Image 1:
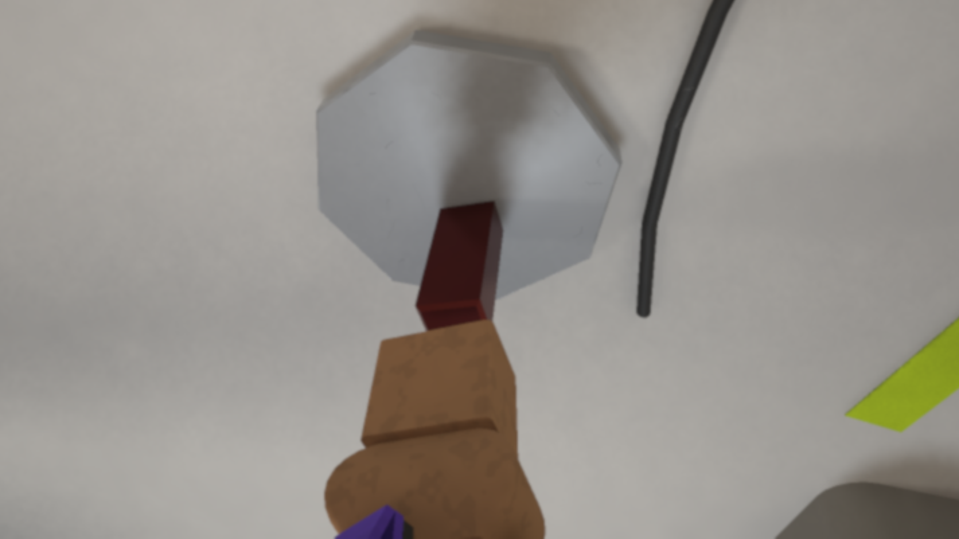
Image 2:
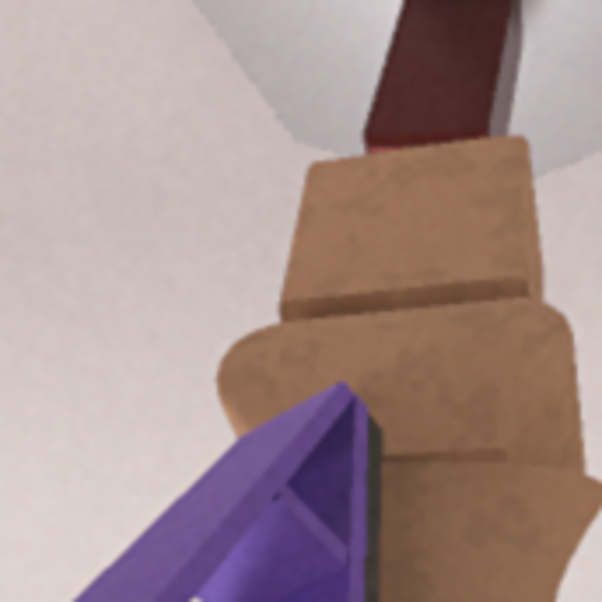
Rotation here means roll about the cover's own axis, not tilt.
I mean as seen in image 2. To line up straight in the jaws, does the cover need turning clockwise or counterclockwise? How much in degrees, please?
23° counterclockwise
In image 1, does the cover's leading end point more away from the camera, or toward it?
away
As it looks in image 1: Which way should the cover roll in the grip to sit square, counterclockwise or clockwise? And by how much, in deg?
23° counterclockwise
